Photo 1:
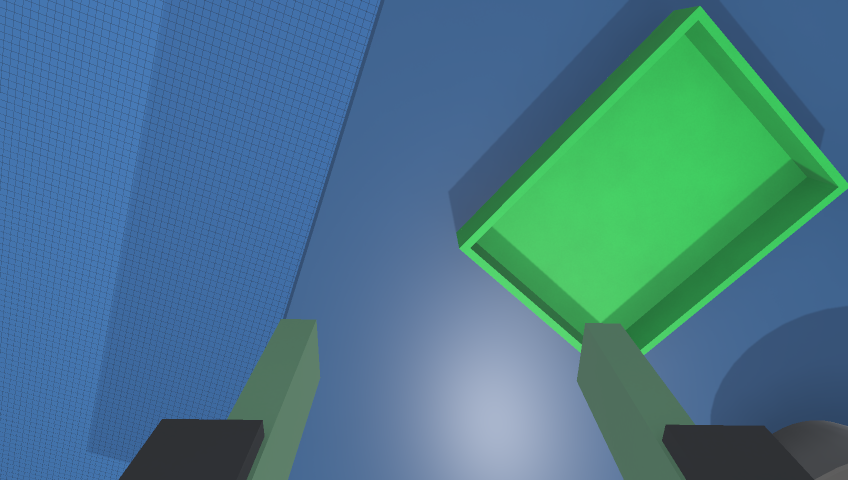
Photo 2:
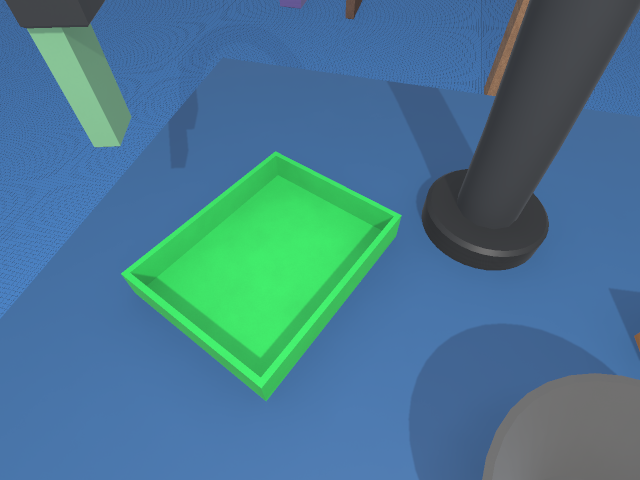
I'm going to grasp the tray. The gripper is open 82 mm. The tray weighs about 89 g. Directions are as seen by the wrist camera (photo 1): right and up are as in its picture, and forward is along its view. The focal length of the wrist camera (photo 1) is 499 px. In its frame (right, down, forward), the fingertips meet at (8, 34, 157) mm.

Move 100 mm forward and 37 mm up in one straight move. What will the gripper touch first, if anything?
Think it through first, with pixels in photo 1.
Path of the gripper's tip: (449, 349) to (439, 235)
Height above the table: 126 mm to 19 mm
Nothing is in the way.
Answer: Nothing
